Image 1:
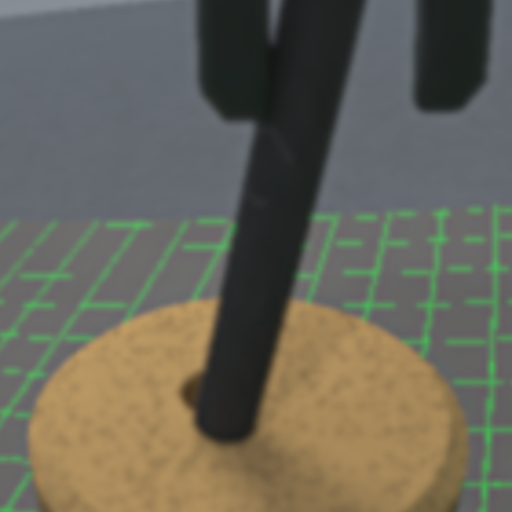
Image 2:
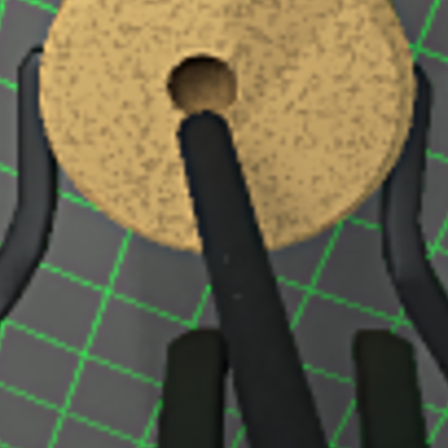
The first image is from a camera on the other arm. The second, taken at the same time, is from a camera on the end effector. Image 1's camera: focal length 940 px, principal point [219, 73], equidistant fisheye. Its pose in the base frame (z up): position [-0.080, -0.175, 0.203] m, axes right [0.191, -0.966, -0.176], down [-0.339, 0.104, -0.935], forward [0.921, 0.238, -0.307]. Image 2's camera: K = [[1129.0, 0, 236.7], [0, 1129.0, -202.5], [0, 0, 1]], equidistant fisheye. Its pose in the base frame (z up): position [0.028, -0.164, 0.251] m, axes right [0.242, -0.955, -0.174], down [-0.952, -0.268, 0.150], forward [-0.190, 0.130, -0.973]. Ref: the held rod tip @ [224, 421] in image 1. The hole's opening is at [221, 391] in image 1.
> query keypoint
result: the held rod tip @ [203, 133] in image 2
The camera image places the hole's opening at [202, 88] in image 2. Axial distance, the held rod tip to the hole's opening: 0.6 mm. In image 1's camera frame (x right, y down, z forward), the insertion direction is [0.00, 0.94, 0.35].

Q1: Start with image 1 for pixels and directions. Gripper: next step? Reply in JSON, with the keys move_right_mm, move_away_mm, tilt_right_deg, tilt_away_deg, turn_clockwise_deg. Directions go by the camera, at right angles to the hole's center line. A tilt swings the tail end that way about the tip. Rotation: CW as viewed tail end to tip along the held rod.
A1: {"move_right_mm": -0.2, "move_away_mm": 4.6, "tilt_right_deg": -10, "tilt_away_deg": 4, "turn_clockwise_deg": 0}
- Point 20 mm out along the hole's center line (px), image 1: [221, 180]
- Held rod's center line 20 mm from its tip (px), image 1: [274, 216]
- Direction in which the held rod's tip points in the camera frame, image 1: [-0.17, 0.90, 0.40]
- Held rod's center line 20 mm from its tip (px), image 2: [237, 261]
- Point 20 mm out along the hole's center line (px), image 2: [195, 197]
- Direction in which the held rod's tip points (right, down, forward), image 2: [-0.16, -0.27, 0.95]
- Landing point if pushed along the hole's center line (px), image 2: [203, 130]
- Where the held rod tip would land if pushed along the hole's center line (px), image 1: [224, 427]
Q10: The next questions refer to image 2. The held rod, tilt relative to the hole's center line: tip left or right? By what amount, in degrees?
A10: 10° left
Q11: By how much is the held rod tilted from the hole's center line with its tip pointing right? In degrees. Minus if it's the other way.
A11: -10
